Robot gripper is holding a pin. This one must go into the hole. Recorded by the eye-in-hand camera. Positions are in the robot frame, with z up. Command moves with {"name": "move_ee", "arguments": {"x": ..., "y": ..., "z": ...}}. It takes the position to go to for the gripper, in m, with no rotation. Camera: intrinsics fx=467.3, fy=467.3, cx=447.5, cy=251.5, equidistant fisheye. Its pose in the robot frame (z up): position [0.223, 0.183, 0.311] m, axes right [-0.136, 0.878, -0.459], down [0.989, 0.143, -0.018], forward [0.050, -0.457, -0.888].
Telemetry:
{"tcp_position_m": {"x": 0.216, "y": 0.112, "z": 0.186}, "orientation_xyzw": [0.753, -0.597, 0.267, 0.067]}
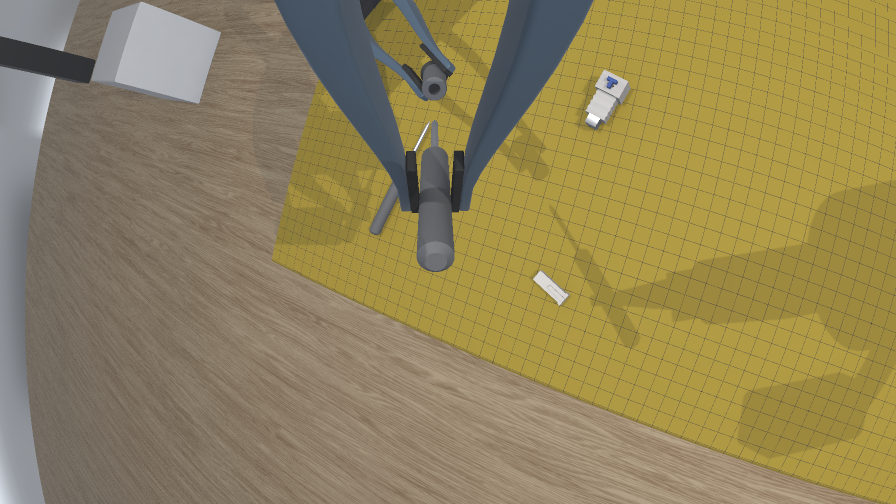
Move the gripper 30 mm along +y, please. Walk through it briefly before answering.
Now at {"x": 0.216, "y": 0.112, "z": 0.186}
Move by {"x": 0.000, "y": 0.030, "z": 0.000}
x: 0.216 + 0.000 = 0.216
y: 0.112 + 0.030 = 0.142
z: 0.186 + 0.000 = 0.186
So: {"name": "move_ee", "arguments": {"x": 0.216, "y": 0.142, "z": 0.186}}
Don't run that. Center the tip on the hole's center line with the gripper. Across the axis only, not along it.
{"name": "move_ee", "arguments": {"x": 0.208, "y": 0.114, "z": 0.191}}
